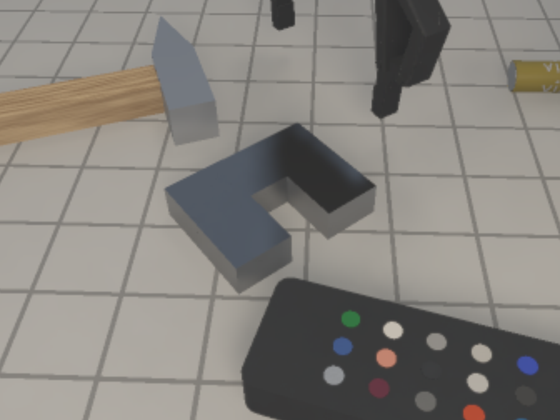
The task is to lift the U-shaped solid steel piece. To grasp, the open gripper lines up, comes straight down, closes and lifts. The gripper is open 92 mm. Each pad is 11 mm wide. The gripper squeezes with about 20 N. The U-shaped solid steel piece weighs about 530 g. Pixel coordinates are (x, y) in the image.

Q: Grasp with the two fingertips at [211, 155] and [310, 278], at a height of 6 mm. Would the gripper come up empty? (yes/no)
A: no
